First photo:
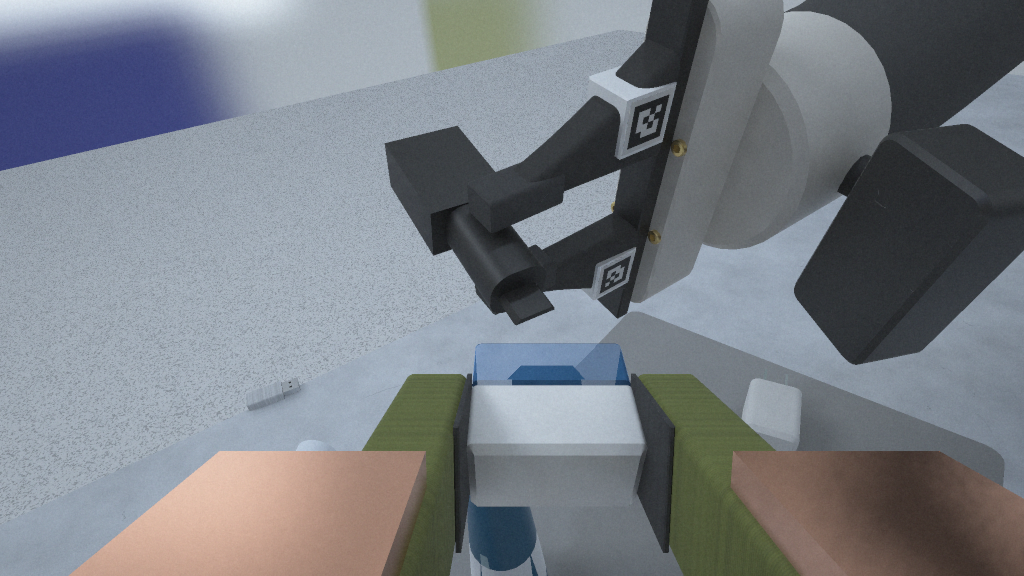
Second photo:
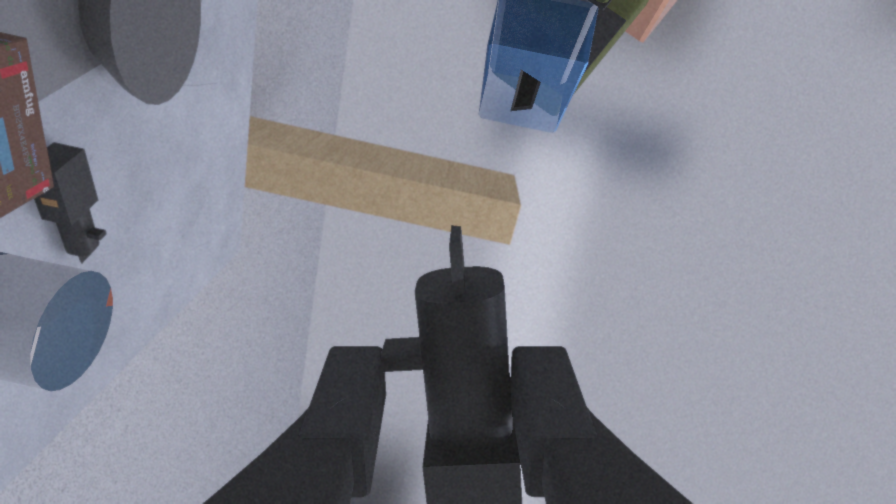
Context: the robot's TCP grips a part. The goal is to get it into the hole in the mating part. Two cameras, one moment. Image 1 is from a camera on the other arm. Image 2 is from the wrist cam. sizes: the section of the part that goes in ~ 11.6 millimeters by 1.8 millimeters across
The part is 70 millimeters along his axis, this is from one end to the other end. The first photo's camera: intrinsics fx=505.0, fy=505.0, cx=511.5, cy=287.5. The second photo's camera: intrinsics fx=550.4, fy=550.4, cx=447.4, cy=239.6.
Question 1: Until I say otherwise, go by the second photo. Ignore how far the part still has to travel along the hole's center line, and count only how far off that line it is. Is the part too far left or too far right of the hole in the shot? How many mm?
Left, 6 mm

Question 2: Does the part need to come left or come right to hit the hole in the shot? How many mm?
Right, 6 mm

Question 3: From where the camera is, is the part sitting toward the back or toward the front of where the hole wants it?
back

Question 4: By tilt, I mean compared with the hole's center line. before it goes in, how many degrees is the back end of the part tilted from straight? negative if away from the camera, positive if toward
-30°

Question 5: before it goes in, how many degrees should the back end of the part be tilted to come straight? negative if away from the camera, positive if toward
+30°

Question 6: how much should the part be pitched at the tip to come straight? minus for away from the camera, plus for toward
-30°

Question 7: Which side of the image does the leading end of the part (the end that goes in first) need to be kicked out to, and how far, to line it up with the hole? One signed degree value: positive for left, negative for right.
-16°

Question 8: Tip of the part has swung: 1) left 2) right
1

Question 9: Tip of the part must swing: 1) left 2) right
2
